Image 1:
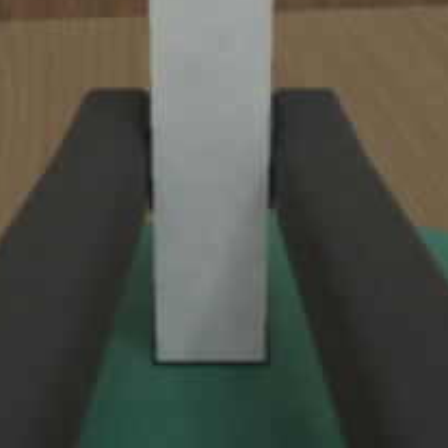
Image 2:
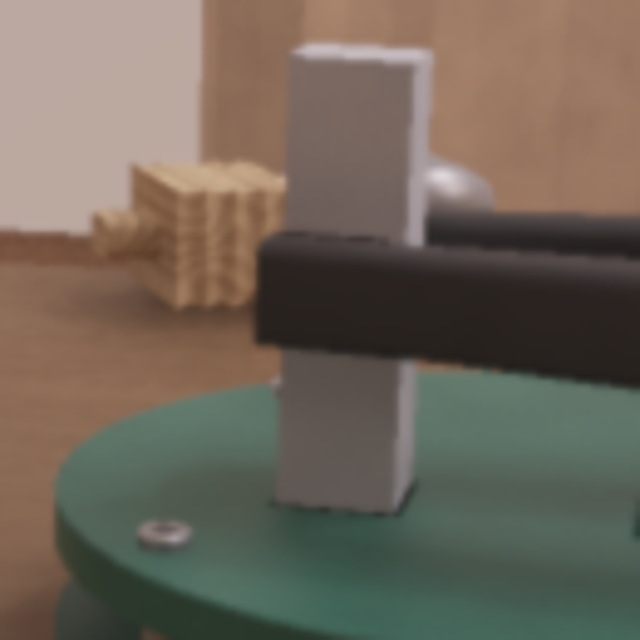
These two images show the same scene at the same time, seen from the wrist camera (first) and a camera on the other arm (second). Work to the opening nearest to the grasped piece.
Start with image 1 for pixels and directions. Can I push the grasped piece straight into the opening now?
Yes. It's lined up and straight, so slide it straight in.
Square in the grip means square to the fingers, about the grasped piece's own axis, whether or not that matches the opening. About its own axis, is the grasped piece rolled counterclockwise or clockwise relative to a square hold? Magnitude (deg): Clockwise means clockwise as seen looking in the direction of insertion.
0 degrees
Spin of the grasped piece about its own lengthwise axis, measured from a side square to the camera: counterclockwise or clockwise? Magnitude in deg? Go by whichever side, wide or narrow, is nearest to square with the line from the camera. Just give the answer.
0 degrees
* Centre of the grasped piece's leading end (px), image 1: [210, 332]
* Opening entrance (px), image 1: [210, 333]
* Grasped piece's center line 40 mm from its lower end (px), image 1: [210, 73]
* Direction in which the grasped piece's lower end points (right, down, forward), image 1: [0.00, 0.92, 0.39]
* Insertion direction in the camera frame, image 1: [0.00, 0.92, 0.39]
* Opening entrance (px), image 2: [345, 493]
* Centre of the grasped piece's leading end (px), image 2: [345, 492]
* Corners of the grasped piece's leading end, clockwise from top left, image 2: [299, 471], [411, 481], [393, 513], [276, 503]
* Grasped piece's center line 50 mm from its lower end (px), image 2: [360, 100]
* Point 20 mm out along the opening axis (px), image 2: [351, 342]
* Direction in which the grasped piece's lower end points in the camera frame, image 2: [-0.05, 0.94, 0.33]
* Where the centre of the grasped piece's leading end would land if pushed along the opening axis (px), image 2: [345, 493]
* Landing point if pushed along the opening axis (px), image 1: [210, 333]
